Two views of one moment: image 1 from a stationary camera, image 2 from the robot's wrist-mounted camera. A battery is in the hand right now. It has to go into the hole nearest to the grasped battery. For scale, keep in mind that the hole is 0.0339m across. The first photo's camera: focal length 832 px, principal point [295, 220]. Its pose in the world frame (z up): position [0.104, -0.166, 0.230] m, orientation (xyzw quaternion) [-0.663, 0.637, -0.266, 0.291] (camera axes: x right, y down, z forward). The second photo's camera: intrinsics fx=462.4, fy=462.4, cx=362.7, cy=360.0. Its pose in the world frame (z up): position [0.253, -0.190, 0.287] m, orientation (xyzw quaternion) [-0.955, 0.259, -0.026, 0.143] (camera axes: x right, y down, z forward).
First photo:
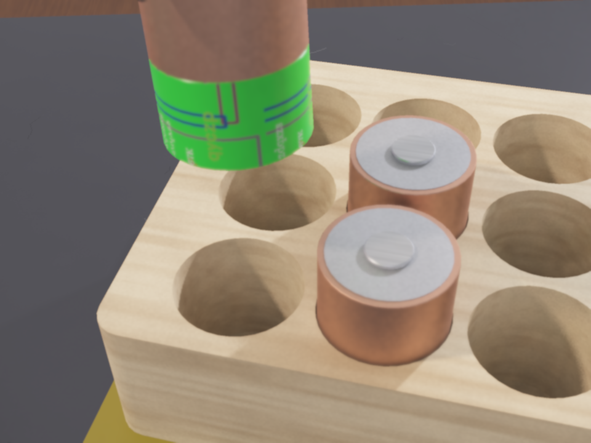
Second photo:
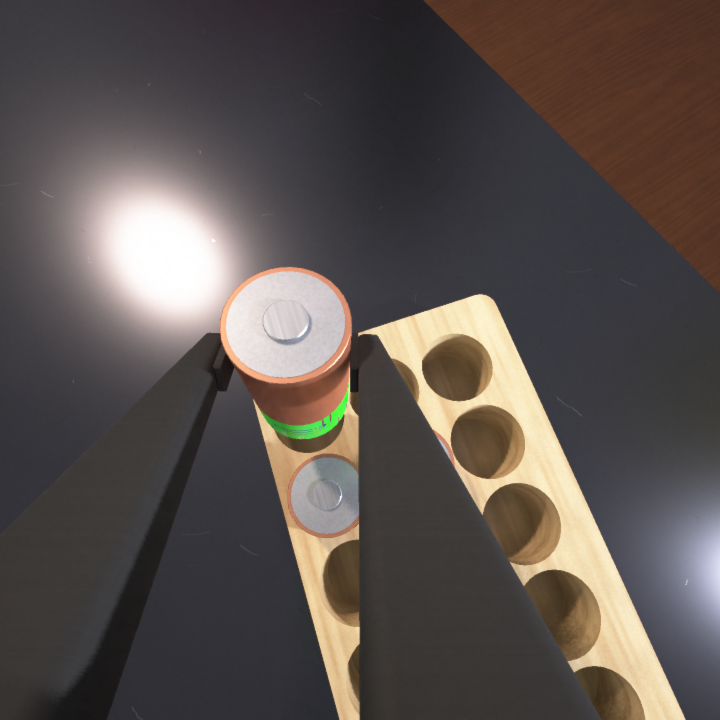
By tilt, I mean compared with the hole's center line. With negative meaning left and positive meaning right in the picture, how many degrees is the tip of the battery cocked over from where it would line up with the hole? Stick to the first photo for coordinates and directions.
2°
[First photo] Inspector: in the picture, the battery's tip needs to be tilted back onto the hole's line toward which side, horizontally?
Left
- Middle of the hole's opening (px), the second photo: [308, 416]
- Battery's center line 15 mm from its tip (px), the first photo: [231, 68]
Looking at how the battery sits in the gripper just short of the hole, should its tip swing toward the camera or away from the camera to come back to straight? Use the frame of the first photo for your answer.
Its tip should swing 6° away from the camera.
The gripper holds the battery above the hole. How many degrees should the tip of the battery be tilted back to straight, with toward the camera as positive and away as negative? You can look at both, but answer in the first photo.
-6°
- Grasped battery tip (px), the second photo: [304, 395]
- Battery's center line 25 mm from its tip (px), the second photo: [298, 372]
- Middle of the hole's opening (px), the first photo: [238, 284]
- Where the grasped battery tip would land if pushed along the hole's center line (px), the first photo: [250, 273]
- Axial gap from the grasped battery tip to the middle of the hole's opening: 46.2 mm
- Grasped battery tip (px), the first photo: [238, 130]
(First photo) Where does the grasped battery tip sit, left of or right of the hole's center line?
Right
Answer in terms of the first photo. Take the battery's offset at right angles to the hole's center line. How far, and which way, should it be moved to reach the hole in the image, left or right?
3.2 mm left
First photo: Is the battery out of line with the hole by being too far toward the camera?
No
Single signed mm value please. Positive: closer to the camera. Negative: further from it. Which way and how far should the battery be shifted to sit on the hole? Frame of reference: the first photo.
3.6
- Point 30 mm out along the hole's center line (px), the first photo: [230, 196]
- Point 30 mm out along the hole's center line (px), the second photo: [298, 403]
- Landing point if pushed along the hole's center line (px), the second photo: [318, 416]
